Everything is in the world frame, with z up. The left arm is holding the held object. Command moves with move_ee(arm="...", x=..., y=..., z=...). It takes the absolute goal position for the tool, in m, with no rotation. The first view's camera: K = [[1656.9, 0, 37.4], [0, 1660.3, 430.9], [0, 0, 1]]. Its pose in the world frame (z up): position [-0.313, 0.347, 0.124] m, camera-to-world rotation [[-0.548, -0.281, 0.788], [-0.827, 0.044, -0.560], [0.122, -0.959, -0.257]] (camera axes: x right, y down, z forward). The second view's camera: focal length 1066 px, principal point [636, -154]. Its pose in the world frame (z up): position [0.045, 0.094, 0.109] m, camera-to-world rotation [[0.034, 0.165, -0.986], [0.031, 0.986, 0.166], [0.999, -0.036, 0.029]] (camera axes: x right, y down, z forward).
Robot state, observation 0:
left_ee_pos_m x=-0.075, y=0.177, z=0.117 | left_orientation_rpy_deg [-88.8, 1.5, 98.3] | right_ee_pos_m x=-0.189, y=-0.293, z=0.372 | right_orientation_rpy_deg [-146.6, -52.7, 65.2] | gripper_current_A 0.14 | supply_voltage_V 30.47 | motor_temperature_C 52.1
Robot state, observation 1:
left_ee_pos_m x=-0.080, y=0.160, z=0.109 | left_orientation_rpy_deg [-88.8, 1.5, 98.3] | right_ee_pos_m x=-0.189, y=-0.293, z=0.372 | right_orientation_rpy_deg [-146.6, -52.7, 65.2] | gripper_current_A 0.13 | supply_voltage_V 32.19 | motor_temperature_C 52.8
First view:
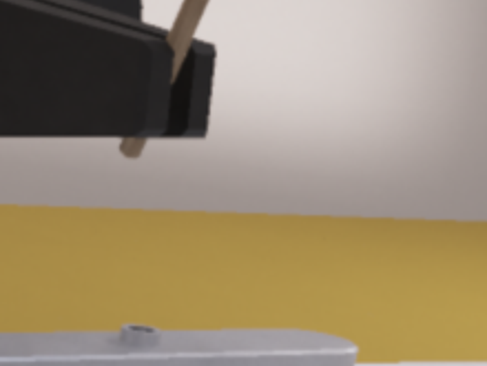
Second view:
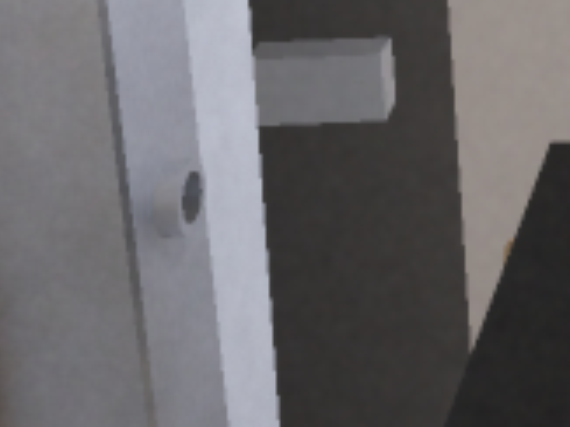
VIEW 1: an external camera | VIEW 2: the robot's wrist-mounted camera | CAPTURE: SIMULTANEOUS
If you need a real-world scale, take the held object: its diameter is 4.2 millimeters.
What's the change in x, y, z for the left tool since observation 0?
x=-0.005, y=-0.017, z=-0.008
